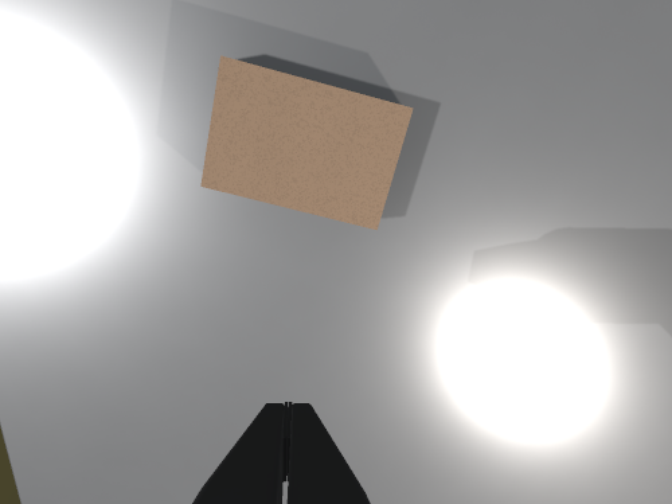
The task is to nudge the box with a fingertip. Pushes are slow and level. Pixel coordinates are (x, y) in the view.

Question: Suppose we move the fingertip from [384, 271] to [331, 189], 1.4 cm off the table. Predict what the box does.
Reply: It slides, and turns counterclockwise by about 15° (seen from above).
